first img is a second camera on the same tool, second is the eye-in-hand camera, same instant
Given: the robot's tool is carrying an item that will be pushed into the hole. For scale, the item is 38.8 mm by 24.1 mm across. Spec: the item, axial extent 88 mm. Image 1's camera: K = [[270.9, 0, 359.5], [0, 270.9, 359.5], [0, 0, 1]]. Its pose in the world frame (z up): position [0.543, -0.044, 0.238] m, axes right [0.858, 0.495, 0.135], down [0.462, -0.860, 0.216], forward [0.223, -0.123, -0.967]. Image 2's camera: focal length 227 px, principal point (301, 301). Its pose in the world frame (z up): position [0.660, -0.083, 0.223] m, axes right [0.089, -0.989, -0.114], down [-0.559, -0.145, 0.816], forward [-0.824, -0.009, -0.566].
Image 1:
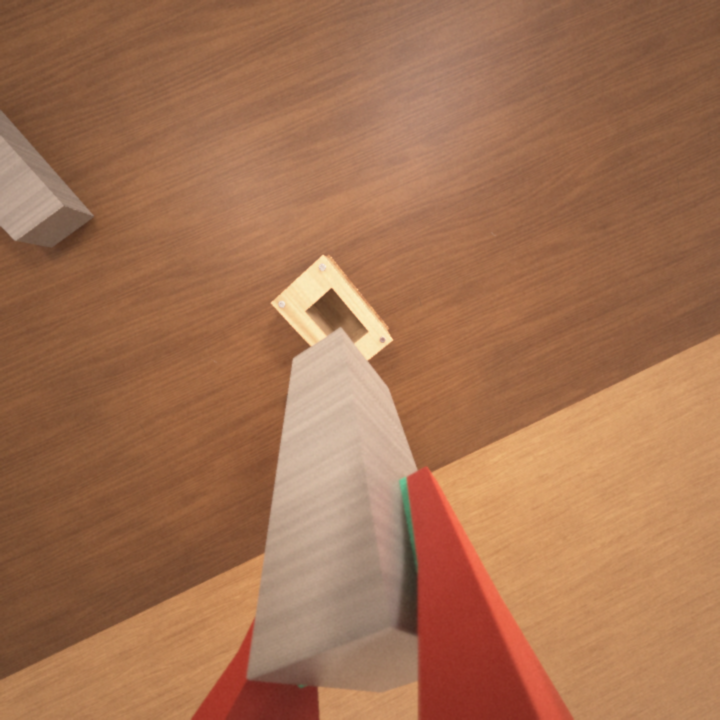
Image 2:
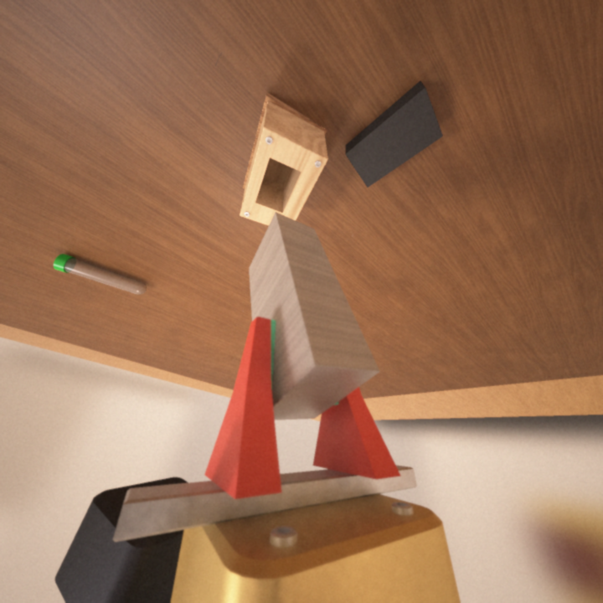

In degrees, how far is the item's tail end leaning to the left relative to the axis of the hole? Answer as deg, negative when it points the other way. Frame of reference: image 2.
-9
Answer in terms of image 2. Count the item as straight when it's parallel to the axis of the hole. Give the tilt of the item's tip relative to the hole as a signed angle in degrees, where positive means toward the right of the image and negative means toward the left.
-9°
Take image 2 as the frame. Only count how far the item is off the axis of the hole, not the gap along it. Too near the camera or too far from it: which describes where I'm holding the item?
Too near the camera.
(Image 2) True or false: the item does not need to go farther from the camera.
False
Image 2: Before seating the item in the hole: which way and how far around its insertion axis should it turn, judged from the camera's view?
counterclockwise 6°
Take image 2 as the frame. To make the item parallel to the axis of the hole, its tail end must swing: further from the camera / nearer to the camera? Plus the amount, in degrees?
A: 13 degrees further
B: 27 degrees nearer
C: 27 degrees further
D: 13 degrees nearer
A
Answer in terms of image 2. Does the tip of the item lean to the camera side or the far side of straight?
It leans to the far side, by 13°.
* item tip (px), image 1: (343, 373)
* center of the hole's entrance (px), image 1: (337, 321)
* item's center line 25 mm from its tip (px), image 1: (349, 413)
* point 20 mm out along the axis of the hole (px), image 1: (335, 327)
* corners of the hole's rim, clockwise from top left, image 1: (304, 311), (331, 287), (369, 331), (342, 353)
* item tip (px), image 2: (280, 249)
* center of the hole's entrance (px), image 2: (276, 188)
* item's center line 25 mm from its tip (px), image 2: (286, 276)
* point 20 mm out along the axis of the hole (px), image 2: (275, 204)
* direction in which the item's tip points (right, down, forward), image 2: [-0.19, -0.72, 0.67]
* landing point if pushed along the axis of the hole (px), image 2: (283, 175)
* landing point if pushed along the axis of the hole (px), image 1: (347, 335)
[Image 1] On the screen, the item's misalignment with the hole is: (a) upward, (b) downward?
(b) downward
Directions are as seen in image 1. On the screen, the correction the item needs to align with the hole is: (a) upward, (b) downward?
(a) upward
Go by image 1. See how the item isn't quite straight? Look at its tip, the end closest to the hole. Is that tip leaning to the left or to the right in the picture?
Left
